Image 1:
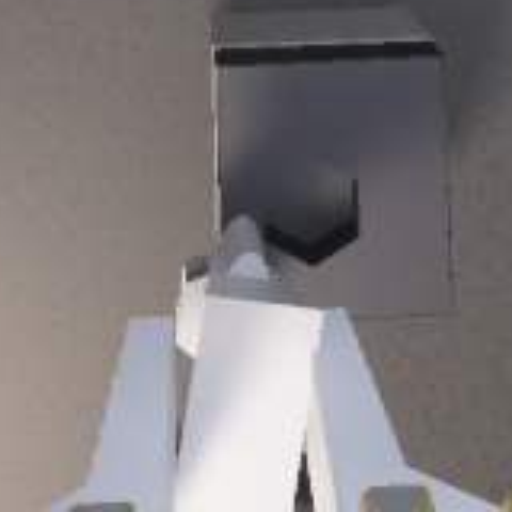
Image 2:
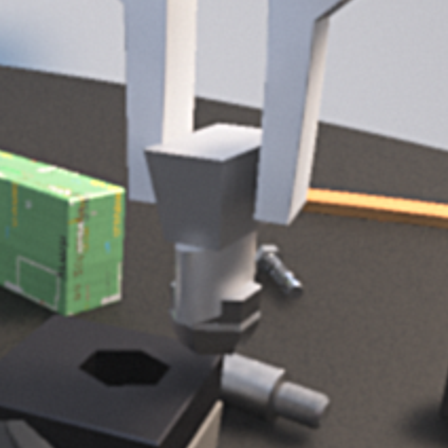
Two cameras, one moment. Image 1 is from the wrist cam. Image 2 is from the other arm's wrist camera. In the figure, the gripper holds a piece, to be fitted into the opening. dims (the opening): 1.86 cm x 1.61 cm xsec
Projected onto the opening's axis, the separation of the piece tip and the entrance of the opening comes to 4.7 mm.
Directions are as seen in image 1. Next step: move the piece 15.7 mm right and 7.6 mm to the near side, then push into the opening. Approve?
No. Tilt the piece's tail end 2 deg left, pivoting on its tip. Roll it 11 deg counterclockwise, as seen from its tail end. Then make that move, and push it straight in.
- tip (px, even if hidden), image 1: (225, 285)
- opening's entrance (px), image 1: (311, 211)
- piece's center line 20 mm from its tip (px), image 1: (234, 347)
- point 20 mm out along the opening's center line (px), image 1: (324, 262)
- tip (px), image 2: (213, 342)
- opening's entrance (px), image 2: (125, 367)
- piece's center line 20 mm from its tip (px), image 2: (218, 244)
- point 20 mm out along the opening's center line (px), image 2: (131, 269)
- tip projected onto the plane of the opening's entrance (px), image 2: (210, 364)
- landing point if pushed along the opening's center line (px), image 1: (225, 272)
